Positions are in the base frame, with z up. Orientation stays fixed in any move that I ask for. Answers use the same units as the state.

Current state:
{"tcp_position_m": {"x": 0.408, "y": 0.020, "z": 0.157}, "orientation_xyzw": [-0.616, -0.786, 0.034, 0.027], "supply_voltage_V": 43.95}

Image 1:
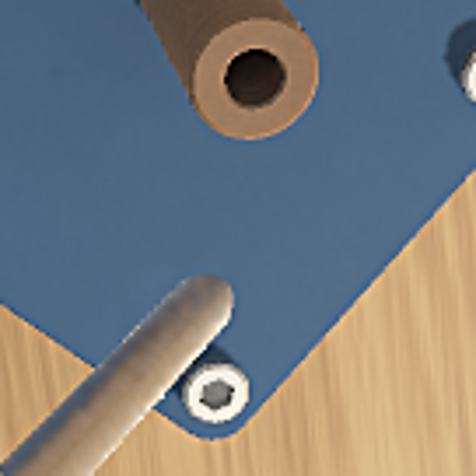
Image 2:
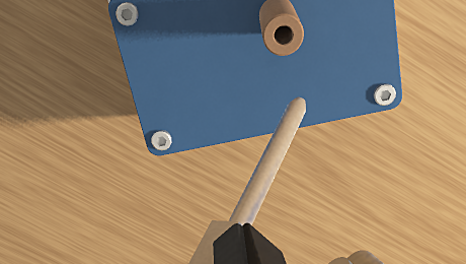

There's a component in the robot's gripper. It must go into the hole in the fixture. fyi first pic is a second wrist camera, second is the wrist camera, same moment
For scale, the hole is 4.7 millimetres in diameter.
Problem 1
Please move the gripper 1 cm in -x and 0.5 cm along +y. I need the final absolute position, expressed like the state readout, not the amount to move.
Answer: {"x": 0.398, "y": 0.025, "z": 0.157}
